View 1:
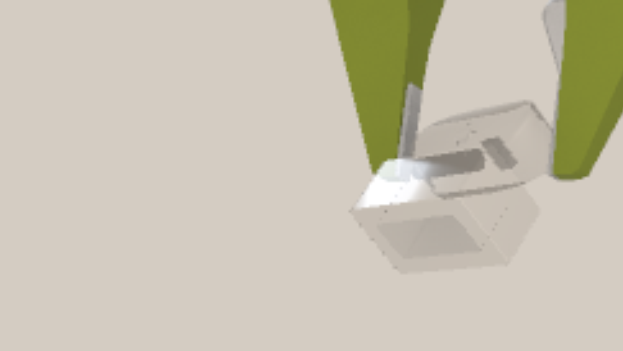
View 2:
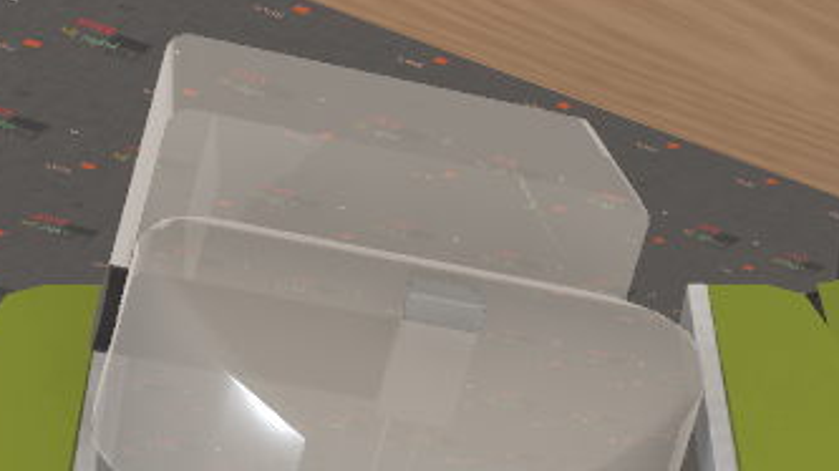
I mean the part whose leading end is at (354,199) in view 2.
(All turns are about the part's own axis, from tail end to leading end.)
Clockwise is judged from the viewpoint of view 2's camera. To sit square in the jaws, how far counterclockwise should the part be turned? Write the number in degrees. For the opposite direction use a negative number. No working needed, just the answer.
15.4
